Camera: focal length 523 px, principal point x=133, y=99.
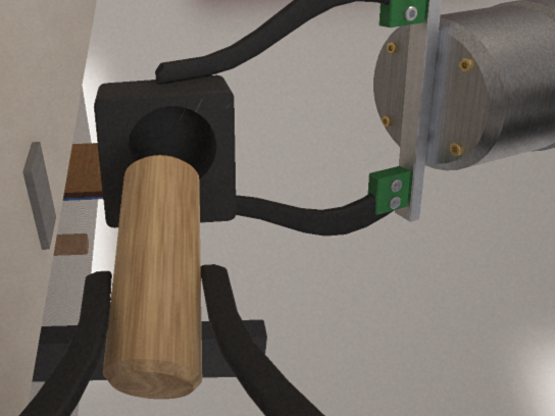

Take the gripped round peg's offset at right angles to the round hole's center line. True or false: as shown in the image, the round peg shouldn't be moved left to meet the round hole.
True

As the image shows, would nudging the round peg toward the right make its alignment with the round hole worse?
No

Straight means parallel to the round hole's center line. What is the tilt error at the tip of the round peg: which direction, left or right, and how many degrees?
Right, 7°

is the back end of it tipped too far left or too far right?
left

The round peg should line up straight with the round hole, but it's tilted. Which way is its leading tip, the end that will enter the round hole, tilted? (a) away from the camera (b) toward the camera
b

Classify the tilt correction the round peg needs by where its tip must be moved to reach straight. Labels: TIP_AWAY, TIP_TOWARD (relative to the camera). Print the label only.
TIP_AWAY

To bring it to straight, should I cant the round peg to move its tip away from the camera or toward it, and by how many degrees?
Tip away from the camera, 27°

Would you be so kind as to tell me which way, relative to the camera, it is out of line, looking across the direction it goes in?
Away from the camera

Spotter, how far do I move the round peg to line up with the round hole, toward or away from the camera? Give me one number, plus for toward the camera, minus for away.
+5.4 mm
